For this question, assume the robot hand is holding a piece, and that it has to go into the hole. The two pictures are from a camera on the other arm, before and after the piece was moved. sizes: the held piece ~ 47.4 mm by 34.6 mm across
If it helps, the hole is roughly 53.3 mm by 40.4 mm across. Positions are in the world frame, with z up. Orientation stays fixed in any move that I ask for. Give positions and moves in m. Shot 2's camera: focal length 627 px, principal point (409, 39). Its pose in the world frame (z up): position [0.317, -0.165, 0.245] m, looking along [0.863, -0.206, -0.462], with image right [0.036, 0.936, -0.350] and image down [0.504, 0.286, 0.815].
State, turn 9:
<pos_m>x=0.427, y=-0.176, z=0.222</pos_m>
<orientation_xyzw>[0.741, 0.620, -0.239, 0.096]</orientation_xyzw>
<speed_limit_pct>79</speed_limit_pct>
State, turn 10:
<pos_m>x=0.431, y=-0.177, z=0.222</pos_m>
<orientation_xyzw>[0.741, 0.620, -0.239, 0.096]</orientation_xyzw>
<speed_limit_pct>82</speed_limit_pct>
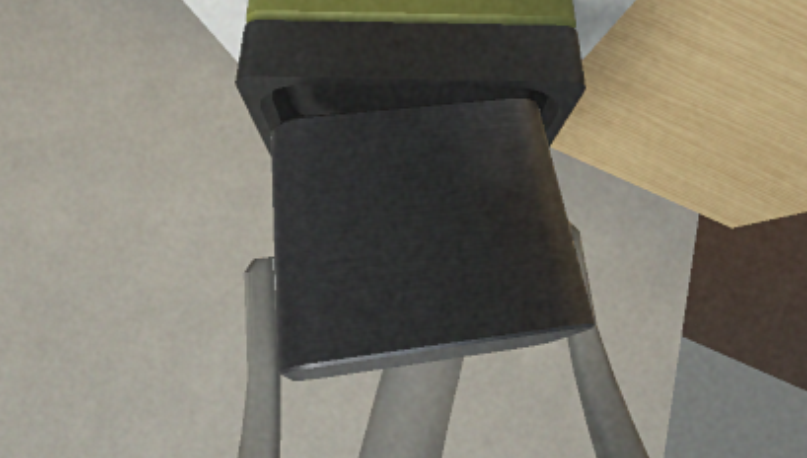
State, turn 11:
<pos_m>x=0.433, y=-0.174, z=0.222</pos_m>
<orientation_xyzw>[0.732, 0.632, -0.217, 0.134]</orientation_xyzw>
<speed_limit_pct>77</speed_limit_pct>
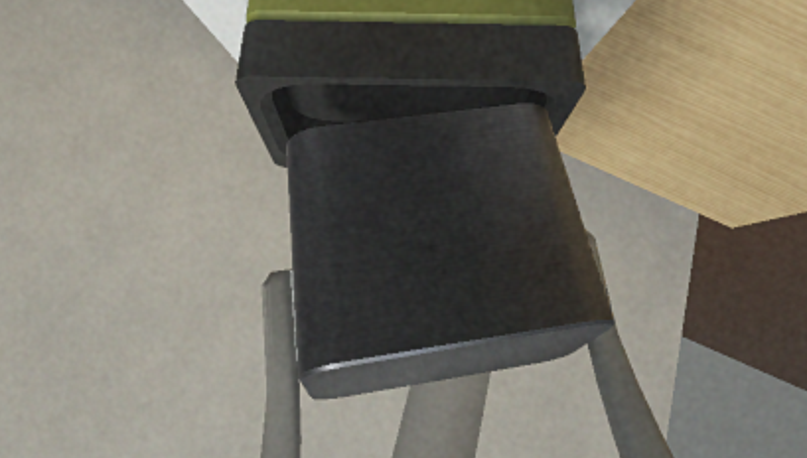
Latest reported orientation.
[0.732, 0.632, -0.217, 0.134]
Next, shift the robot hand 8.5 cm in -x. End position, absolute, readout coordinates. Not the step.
x=0.348, y=-0.174, z=0.222
